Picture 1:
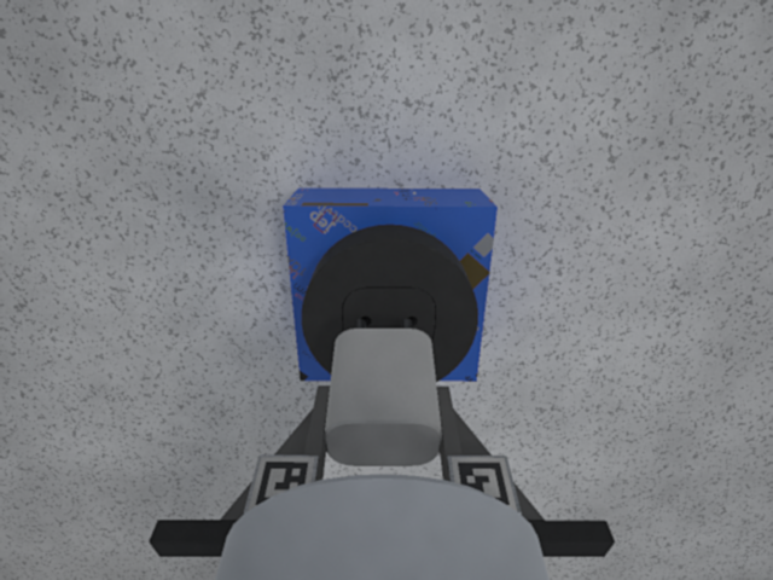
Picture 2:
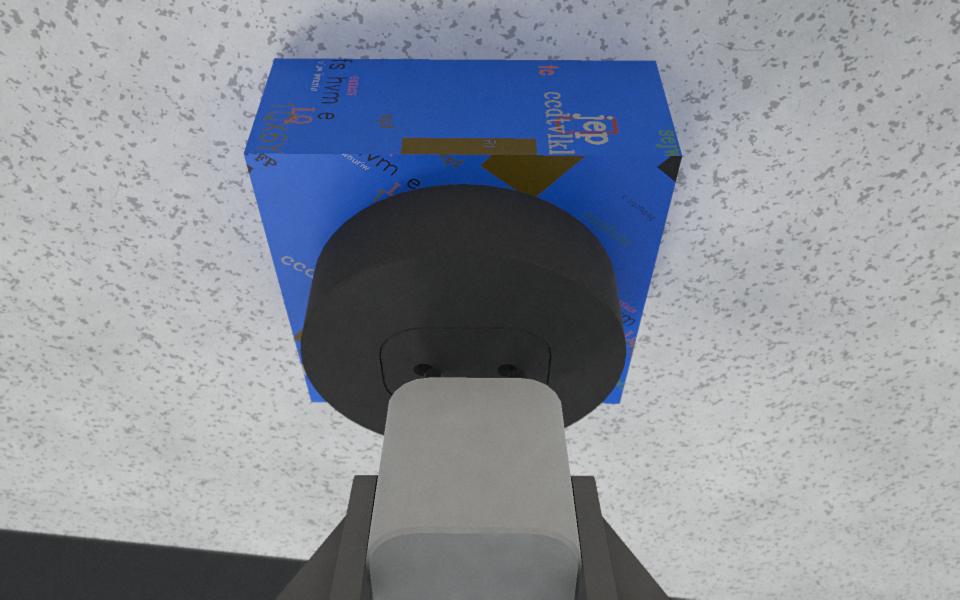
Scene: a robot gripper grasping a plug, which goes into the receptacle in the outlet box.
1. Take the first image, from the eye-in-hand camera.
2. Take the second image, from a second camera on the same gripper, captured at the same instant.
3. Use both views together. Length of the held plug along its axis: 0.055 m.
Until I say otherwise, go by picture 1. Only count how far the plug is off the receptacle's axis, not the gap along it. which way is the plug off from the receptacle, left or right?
left

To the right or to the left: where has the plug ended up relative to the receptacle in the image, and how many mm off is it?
To the left, 2 mm

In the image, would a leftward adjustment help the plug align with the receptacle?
No

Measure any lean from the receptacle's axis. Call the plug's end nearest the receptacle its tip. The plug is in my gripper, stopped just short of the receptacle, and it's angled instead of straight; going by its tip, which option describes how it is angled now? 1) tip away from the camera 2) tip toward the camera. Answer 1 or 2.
2
